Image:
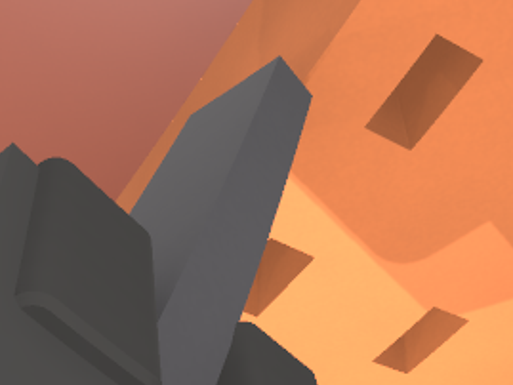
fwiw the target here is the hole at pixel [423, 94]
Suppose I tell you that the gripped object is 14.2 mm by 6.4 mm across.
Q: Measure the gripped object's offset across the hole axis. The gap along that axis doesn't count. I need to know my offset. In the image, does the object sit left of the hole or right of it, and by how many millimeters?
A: Left of it, 21 mm

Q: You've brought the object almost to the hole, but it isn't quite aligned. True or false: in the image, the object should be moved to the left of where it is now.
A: False

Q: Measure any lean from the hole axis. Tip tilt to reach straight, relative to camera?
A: 8° toward the camera.

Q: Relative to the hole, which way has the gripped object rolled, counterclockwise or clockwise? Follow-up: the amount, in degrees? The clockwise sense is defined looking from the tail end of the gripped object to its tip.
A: Clockwise, 20°

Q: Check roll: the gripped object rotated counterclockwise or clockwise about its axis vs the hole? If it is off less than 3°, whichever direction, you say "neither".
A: Clockwise

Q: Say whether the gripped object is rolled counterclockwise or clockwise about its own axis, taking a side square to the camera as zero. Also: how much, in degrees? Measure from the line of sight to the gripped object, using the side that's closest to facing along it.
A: Clockwise, 30°

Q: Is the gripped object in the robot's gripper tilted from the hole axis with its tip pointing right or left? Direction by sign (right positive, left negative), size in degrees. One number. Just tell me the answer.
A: 8
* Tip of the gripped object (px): [250, 105]
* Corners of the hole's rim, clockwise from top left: [436, 33], [483, 60], [410, 150], [363, 127]
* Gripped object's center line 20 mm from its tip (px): [209, 192]
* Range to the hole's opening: 9.8 cm
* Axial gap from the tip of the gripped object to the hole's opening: 0.001 m
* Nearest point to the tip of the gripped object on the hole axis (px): [425, 99]
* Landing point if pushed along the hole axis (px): [250, 100]
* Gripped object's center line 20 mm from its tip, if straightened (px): [243, 214]
